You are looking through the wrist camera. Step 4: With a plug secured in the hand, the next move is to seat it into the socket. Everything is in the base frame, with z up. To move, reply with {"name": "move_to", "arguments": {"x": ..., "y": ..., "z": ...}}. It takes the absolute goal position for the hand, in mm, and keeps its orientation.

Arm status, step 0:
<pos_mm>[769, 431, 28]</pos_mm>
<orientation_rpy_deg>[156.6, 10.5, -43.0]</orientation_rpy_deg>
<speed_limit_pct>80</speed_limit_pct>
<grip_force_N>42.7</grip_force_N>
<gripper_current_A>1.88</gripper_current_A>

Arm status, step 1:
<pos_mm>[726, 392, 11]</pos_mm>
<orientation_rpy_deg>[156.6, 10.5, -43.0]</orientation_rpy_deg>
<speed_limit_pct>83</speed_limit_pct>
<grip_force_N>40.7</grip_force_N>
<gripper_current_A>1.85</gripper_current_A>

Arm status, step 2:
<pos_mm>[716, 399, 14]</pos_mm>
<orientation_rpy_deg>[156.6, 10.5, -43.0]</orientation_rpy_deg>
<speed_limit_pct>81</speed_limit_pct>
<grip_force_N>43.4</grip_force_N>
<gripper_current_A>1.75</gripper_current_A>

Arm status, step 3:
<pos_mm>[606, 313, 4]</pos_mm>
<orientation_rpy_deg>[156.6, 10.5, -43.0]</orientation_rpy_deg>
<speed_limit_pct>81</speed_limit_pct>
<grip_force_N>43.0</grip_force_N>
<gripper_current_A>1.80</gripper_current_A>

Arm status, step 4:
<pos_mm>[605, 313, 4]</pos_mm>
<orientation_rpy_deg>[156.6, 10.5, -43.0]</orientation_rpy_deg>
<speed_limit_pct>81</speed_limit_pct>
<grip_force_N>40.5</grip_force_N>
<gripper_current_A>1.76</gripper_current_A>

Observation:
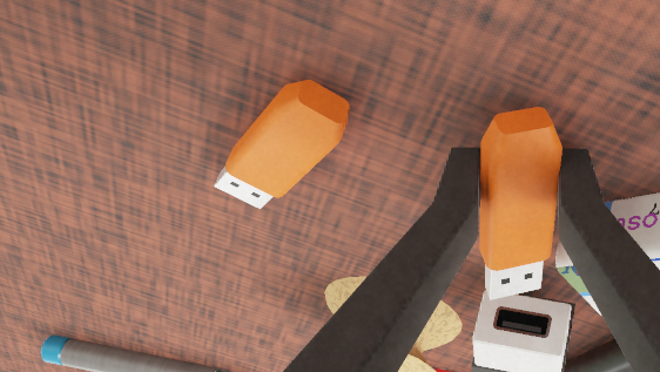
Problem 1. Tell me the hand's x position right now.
605 mm

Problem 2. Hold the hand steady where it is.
{"name": "move_to", "arguments": {"x": 605, "y": 313, "z": 4}}
